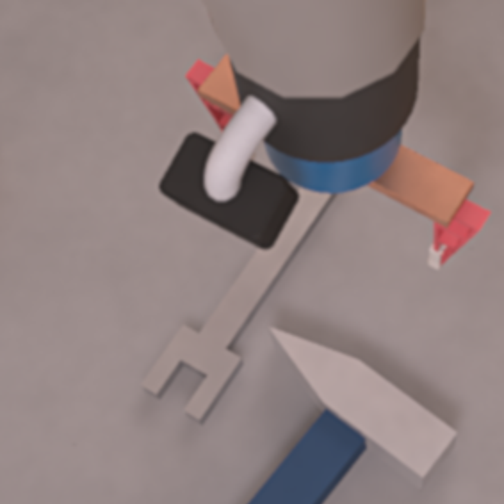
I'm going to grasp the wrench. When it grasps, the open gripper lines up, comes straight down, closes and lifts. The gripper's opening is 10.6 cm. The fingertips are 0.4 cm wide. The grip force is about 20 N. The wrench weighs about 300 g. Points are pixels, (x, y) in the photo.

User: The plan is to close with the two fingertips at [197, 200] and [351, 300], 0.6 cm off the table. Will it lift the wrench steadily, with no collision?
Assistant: Yes
